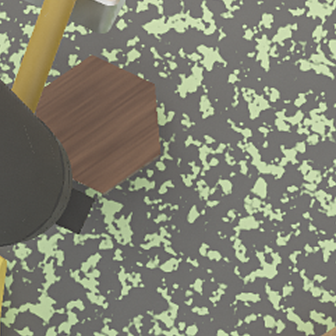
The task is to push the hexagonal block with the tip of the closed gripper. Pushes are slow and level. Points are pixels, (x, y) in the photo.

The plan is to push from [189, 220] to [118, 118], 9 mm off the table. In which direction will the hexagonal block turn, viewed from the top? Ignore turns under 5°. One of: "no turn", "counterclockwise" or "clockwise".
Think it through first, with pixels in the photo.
In the photo, it goes mostly up.
The center of mass is at [98, 126].
The push's line passes right of the center of mass.
Pushing up, right of the center of mass, turns it counterclockwise.
Answer: counterclockwise
